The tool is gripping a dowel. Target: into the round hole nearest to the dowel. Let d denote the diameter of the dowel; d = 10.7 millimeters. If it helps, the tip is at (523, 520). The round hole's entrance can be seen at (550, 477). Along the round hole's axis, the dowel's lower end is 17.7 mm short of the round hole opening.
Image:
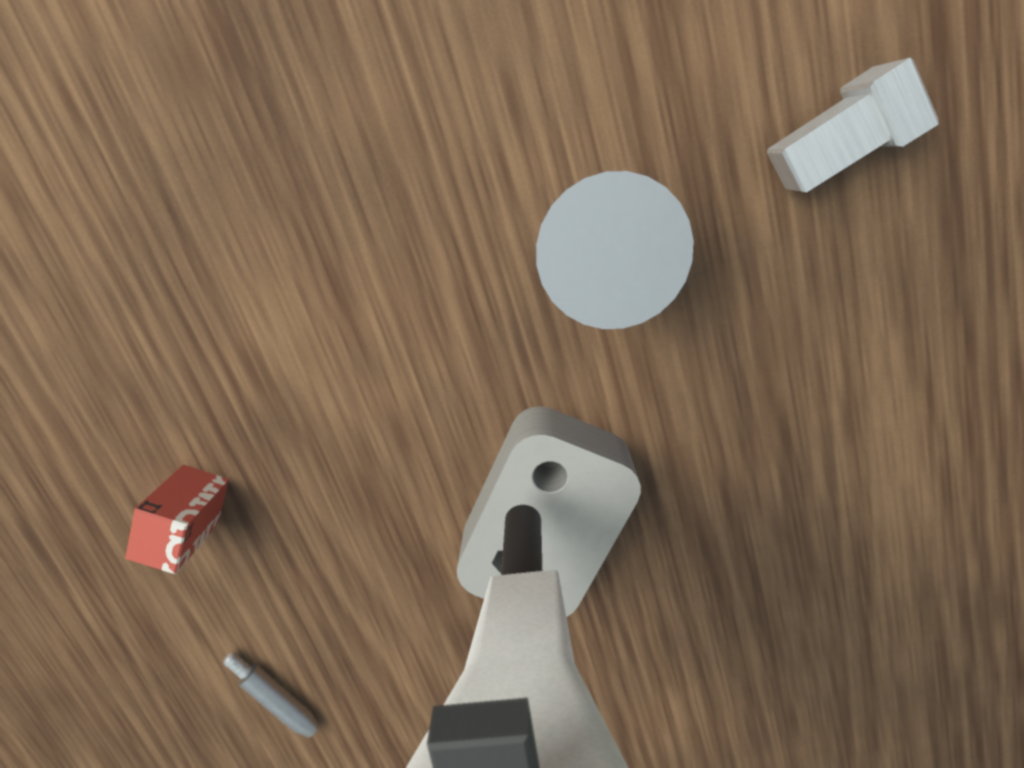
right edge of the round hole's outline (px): (567, 477)
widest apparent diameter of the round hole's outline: 34 px
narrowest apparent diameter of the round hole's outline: 30 px
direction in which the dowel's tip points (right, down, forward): [0.02, -0.34, 0.94]
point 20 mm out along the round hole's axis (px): (552, 511)
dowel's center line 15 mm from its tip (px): (522, 550)
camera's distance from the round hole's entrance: 20.5 cm

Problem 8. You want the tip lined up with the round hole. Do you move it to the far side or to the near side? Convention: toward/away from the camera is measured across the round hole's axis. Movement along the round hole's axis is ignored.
near side
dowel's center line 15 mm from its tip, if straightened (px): (522, 550)

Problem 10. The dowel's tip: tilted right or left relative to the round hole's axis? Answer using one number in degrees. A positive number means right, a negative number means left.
0
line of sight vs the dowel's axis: 32 degrees
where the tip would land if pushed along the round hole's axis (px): (523, 490)
